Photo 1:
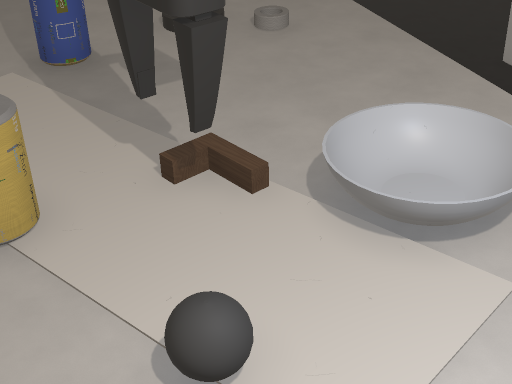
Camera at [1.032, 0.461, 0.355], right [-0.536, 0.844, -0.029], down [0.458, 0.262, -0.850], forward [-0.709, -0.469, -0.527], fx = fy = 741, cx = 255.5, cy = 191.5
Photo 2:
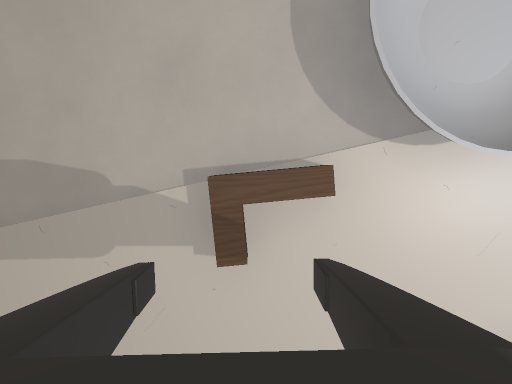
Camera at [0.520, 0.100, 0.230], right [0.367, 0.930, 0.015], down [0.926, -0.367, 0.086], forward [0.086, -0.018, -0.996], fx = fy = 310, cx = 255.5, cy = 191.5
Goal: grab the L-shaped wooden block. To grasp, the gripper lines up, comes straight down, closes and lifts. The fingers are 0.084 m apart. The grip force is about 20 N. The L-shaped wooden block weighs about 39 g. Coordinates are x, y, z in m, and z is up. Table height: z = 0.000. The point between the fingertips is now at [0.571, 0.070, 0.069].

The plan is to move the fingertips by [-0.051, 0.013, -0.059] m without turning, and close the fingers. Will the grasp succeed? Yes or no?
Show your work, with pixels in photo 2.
Open fingertips: [169, 175] and [288, 173]
Their height above the table: 0.011 m
Way in: a finger hits the L-shaped wooden block at [292, 186].
Answer: No
